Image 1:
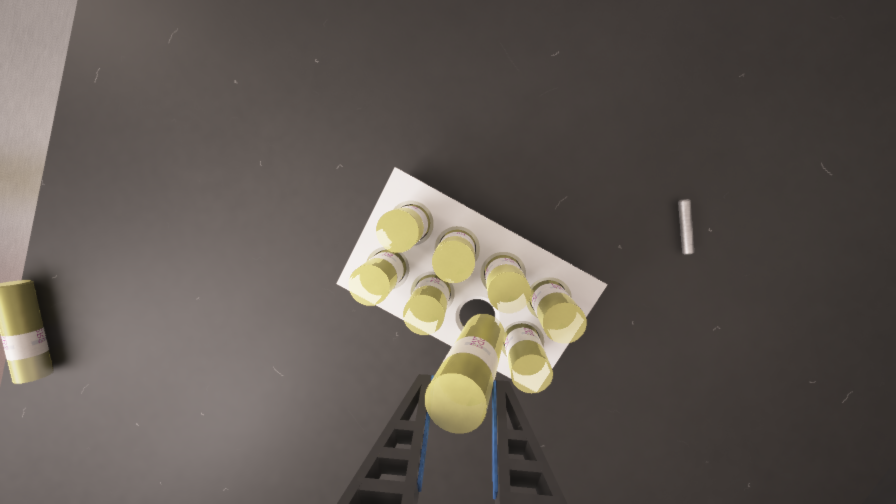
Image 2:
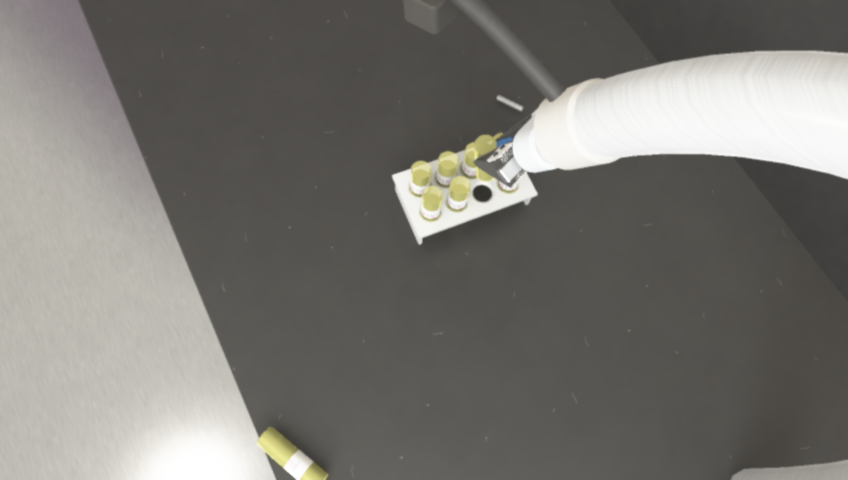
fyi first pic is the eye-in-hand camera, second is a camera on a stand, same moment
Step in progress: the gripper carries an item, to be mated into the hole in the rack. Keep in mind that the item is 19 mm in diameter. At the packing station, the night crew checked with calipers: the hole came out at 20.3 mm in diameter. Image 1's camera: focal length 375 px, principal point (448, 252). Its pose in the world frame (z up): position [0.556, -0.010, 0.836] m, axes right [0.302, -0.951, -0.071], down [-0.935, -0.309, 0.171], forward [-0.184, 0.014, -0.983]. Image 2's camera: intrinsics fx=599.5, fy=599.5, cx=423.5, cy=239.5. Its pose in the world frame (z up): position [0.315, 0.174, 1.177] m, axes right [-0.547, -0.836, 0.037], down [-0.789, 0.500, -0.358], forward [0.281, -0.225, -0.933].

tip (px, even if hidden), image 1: (484, 332)
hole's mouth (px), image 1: (477, 317)
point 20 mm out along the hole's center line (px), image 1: (477, 331)
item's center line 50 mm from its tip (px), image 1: (464, 380)
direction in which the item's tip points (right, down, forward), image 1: [0.23, -0.11, 0.97]
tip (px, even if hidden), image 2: (486, 174)
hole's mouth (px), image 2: (482, 192)
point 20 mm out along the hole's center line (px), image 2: (485, 183)
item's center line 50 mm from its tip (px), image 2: (485, 152)
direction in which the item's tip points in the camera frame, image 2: [0.11, 0.27, 0.96]
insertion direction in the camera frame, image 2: [-0.04, 0.36, 0.93]
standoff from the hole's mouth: 30.1 mm
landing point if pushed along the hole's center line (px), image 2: (482, 188)
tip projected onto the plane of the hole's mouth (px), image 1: (483, 311)
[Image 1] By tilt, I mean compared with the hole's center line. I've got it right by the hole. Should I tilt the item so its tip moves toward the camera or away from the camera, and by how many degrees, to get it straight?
Tip toward the camera, 4°
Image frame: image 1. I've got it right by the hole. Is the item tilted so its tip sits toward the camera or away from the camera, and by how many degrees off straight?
Tip away from the camera, 4°
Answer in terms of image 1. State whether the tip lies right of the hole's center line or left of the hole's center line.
right
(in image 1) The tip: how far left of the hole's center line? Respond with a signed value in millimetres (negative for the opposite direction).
-3.4
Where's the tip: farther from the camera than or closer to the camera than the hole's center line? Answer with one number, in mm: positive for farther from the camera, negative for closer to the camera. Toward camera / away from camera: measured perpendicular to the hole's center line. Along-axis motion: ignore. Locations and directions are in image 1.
-3.1
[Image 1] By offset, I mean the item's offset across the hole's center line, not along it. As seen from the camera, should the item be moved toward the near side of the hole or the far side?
far
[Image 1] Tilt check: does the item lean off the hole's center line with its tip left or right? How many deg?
right, 9 deg
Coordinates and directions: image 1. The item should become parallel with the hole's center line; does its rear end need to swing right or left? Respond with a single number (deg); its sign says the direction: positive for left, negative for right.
-9
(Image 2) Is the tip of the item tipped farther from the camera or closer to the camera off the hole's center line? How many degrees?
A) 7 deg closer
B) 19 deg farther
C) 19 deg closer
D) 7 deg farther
D
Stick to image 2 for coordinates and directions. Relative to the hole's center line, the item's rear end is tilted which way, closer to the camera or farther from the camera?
closer
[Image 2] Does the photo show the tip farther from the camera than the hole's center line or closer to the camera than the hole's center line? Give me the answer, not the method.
farther
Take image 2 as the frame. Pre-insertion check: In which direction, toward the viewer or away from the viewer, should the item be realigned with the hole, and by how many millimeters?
Toward the viewer, 4.2 mm
